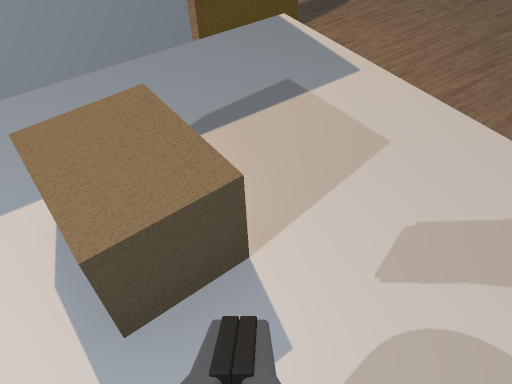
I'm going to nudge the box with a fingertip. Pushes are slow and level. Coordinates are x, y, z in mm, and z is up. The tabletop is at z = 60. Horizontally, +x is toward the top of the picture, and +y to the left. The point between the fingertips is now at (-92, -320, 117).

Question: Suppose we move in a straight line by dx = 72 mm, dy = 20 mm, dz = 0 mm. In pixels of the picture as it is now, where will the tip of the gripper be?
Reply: (201, 189)

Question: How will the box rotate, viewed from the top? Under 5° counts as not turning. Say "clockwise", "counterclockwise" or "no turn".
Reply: counterclockwise

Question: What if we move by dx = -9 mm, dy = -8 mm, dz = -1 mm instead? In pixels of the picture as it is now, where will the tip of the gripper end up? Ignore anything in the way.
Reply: (265, 375)

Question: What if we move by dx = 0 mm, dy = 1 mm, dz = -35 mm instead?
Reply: (242, 382)

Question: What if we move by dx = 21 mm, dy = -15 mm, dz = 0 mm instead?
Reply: (281, 289)

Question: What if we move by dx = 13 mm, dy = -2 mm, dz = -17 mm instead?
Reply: (249, 330)

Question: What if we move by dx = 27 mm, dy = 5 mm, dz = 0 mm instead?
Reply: (228, 275)
